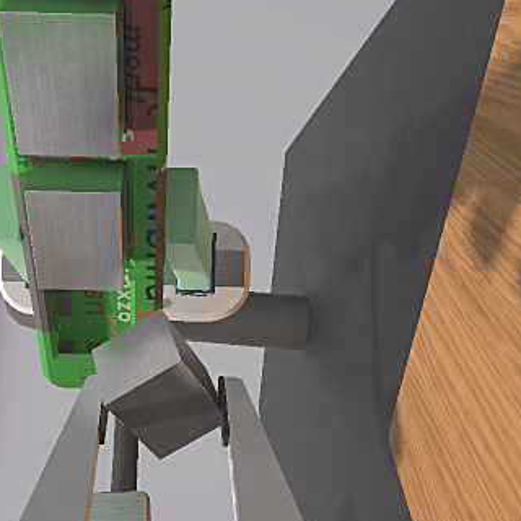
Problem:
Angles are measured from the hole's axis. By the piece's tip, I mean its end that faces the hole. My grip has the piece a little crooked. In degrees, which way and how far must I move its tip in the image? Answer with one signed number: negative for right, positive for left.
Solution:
-14°
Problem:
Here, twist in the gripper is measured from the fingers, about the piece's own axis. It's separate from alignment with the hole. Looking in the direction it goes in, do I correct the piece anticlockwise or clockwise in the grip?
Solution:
clockwise
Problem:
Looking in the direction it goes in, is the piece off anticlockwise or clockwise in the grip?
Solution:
anticlockwise
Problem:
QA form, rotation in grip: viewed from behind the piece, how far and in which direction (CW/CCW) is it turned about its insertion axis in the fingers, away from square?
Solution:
30° CCW
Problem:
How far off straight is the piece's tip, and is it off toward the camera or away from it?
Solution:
5°, away from the camera
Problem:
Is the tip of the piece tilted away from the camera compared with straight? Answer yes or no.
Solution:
yes
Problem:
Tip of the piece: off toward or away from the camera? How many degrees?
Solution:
Away, 5°
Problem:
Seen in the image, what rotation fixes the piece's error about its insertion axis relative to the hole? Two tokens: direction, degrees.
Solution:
clockwise 31
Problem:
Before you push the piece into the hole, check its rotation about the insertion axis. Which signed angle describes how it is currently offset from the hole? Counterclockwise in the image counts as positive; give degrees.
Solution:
+31°
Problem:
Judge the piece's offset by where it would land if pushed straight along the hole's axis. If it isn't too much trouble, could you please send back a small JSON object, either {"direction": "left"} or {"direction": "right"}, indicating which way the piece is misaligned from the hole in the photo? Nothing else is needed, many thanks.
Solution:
{"direction": "right"}
